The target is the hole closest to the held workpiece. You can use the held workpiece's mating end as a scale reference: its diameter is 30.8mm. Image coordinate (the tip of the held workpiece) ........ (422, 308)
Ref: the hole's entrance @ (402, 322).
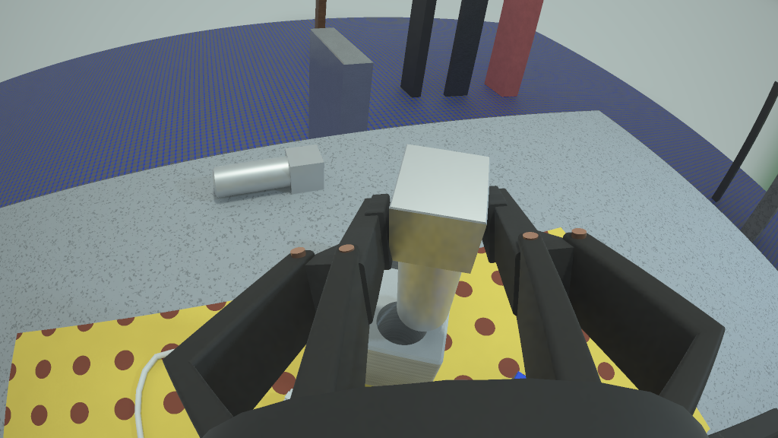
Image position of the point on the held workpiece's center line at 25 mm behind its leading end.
(426, 289)

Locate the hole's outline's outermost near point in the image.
(395, 343)

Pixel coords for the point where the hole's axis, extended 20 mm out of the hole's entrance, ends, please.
(407, 303)

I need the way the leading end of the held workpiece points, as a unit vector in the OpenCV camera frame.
[0.00, 0.62, 0.79]

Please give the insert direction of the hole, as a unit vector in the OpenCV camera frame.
[-0.11, 0.74, 0.67]

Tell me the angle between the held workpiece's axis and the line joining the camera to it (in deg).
25

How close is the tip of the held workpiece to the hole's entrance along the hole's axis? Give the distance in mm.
10.0 mm

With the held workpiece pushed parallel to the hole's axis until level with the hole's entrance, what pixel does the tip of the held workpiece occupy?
(419, 317)

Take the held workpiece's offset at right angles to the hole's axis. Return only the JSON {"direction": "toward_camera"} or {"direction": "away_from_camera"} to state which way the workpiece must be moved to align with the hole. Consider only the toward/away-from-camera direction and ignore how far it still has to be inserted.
{"direction": "toward_camera"}

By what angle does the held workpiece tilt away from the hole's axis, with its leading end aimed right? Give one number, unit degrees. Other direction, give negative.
+4

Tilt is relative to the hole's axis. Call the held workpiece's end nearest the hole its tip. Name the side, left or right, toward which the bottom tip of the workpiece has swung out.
right

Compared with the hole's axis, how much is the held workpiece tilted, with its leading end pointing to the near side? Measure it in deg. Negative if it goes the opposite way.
-11

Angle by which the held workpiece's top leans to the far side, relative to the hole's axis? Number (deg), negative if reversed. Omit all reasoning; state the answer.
-11

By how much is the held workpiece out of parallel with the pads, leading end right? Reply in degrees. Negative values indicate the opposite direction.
-8
